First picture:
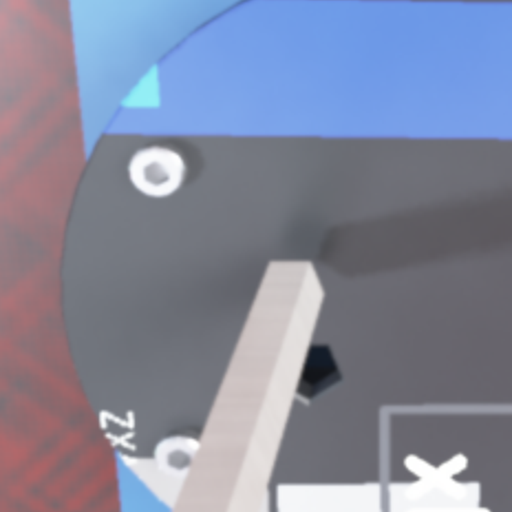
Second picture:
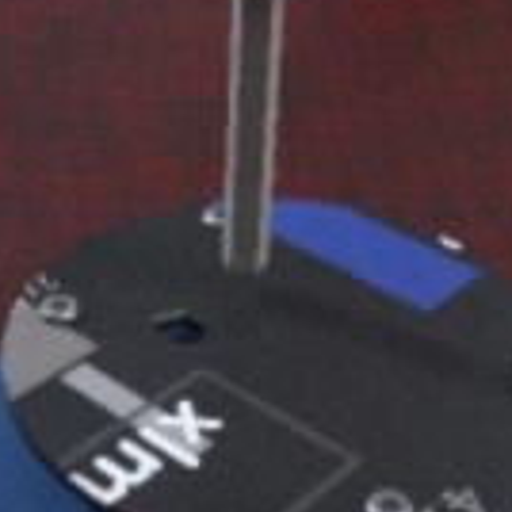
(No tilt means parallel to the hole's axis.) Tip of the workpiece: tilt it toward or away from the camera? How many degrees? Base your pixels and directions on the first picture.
Away, 2°
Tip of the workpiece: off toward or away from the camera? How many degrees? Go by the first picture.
Toward, 2°
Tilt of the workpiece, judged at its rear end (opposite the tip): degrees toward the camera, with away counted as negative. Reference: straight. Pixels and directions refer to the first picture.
-2°
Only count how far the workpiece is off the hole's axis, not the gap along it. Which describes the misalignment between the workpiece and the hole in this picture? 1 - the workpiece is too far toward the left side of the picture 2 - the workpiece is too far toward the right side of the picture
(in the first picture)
1
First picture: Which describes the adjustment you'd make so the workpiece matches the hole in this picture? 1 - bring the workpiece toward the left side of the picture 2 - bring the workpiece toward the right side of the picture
2
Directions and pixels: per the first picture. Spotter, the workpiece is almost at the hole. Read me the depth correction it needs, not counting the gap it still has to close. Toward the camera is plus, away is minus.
-15.0 mm
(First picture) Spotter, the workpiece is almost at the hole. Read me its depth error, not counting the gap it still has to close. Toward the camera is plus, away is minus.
+15.0 mm
